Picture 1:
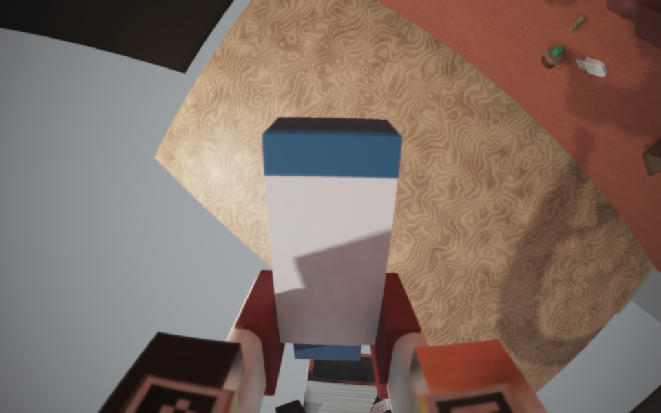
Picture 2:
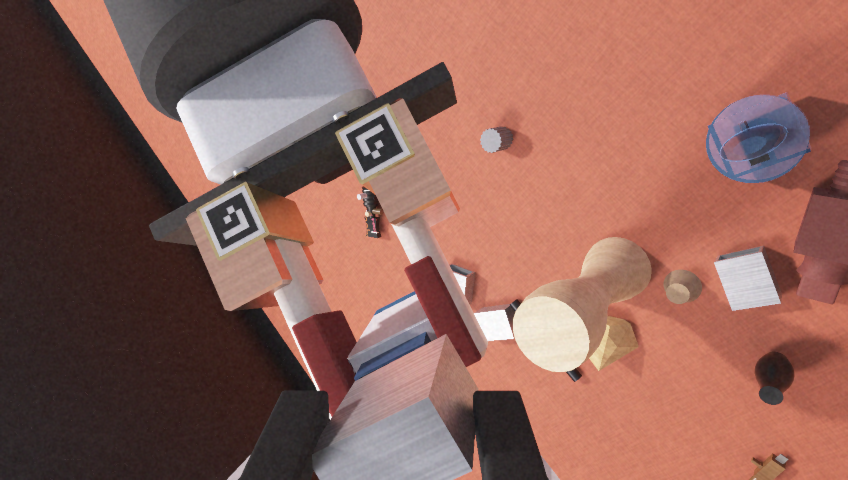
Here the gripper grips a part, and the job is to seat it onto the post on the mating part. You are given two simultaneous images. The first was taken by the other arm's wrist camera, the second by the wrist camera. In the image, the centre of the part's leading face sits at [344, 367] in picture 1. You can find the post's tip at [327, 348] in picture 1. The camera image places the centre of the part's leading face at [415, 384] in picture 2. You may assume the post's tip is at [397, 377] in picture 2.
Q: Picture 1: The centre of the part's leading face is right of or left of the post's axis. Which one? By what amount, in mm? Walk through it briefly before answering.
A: Leading end at [344, 367], post at [327, 348]
Gap along the axis ≈ 11.4 mm
Pushed straight on, it lands at [346, 348]
Its miss has a component of 18.6 px right
Scale that way ≈ 2.97 px/mm
Offset = 18.6 / 2.97 = 6.3 mm
Answer: Right, 6.3 mm
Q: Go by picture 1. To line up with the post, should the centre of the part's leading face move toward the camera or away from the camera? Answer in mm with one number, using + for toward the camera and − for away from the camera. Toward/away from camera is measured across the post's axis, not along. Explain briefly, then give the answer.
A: Picture 1: leading end at [344, 367], post at [327, 348]
Picture 2: leading end at [415, 384], post at [397, 377]
Let g be the gap along the axis, d the offset away from picture 1's camera, and s the offset to the right in picture 1
s ≈ 6.3 mm
In picture 1 it looks 7.1 mm out along the axis: 0.64 g - 0.77 d + 0.03 s = 7.1
In picture 2 it looks 0.2 mm out along the axis: 0.37 g + 0.64 d - 0.67 s = 0.2
Solving: g = 11.3 mm, d = 0.4 mm
Answer: 0.4
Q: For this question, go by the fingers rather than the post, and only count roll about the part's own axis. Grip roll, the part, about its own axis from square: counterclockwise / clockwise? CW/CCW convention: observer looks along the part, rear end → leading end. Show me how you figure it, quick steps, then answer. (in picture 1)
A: Across its leading end, its midline runs from [308, 363] to [379, 370]
Square in the fingers, that would run from [311, 378] to [374, 356]
So it's rolled about 30° counterclockwise
Answer: Counterclockwise
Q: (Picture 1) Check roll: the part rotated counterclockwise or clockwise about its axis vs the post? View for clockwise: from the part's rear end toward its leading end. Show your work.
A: Across its leading end, its midline runs from [308, 363] to [379, 370]
Matched to the post, that would run from [308, 364] to [379, 368]
So it's rolled about 2° counterclockwise
Answer: Counterclockwise
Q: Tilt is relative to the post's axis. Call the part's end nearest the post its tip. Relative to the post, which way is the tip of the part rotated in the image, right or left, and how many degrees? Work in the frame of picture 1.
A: Right, 6 degrees
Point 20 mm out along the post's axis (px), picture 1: [326, 380]
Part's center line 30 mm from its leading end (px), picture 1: [333, 405]
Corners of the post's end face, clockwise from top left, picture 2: [353, 378], [423, 343], [442, 377], [372, 411]
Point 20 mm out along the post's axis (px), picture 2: [388, 410]
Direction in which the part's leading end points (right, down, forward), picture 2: [0.14, -0.15, 0.98]
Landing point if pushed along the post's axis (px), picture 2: [418, 368]
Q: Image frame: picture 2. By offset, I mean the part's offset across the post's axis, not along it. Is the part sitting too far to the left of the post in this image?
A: No
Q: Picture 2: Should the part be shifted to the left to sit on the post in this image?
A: Yes
